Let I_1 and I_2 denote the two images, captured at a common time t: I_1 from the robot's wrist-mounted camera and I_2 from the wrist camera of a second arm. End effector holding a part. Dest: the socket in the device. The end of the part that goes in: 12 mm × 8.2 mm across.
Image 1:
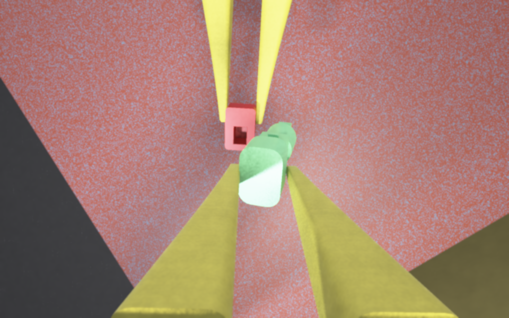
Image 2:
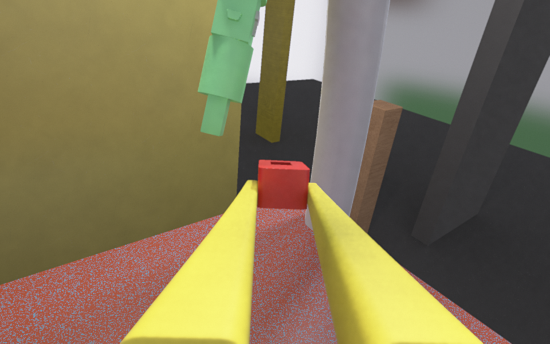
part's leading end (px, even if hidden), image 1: [284, 130]
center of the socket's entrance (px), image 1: [240, 135]
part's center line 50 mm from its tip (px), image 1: [271, 156]
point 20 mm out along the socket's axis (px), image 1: [237, 144]
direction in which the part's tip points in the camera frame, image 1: [0.24, -0.36, 0.90]
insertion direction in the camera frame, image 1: [0.05, -0.37, 0.93]
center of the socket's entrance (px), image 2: [281, 163]
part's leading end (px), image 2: [211, 133]
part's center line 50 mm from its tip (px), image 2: [237, 16]
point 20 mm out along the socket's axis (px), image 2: [283, 120]
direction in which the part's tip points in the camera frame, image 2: [-0.24, 0.96, 0.11]
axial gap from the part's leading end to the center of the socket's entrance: 12.5 mm
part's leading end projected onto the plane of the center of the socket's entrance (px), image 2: [211, 162]
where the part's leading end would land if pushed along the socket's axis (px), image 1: [284, 125]
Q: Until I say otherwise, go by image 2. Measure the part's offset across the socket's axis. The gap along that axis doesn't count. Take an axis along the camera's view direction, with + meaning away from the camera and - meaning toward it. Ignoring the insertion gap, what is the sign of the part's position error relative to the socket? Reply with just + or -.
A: -
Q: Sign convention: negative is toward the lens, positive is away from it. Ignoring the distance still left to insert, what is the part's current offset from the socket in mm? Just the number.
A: -8.1
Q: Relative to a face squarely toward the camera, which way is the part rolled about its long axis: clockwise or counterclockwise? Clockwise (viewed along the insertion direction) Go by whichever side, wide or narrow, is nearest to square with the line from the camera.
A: clockwise
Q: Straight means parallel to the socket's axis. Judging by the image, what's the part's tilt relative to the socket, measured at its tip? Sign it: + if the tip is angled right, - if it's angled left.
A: -11°
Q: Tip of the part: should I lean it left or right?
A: Right.
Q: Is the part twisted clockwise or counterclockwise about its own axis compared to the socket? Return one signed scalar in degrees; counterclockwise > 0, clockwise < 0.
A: 0
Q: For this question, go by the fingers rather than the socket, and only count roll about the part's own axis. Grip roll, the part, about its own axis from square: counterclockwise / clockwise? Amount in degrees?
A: 0°
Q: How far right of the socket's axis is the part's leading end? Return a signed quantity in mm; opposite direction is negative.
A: -31.6
